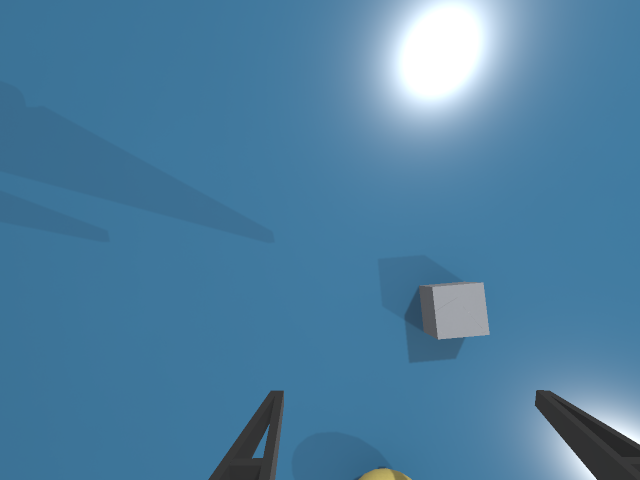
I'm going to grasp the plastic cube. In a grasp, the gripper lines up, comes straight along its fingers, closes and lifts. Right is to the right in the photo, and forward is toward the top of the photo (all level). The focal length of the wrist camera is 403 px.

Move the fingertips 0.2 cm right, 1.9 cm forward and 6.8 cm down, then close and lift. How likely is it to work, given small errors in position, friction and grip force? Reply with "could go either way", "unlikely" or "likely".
unlikely

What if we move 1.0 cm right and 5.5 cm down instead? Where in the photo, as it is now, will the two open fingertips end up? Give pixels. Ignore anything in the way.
(320, 353) and (481, 353)

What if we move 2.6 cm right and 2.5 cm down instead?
(375, 373) and (575, 372)

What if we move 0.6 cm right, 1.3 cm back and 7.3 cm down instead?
(310, 376) and (455, 376)
